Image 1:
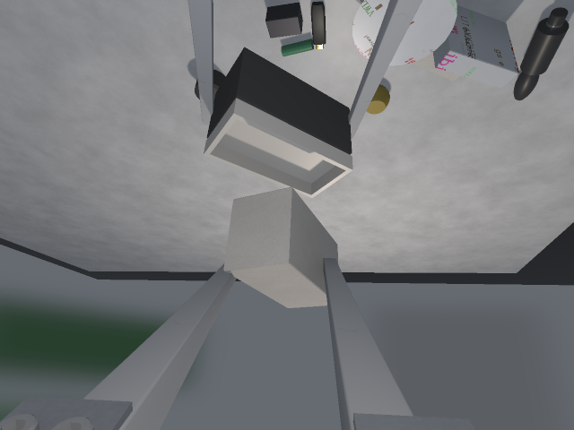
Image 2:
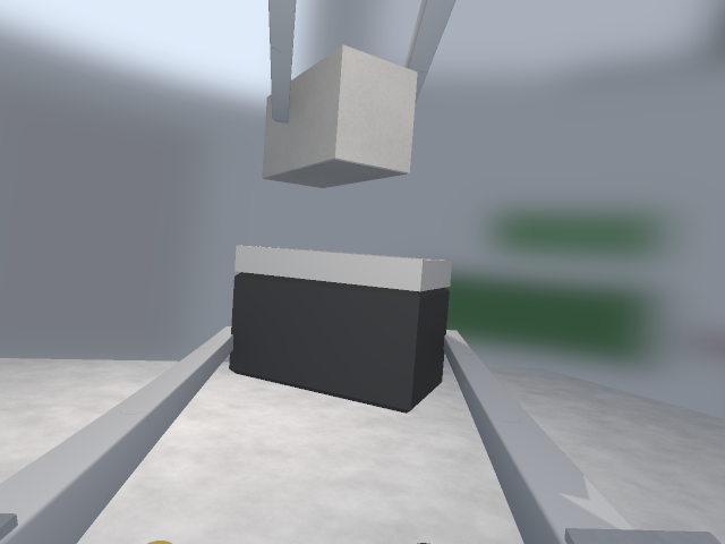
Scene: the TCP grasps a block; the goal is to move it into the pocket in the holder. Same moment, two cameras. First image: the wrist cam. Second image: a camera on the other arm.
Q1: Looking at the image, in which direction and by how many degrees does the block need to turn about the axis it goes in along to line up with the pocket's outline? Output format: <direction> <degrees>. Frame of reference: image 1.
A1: counterclockwise 32
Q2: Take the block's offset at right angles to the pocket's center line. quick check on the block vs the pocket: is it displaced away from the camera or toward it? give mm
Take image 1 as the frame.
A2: away from the camera, 11.1 mm
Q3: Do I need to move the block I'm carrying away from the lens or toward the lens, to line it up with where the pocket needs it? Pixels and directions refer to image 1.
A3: I need to move it toward the lens.
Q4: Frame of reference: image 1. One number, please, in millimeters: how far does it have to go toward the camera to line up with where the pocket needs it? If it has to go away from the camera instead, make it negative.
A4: +11.1 mm
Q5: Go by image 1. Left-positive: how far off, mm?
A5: -6.8 mm
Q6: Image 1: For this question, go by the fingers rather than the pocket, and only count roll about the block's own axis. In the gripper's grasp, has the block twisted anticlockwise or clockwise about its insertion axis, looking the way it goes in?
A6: Anticlockwise
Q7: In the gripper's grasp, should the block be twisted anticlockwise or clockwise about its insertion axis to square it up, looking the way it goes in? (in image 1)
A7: Clockwise
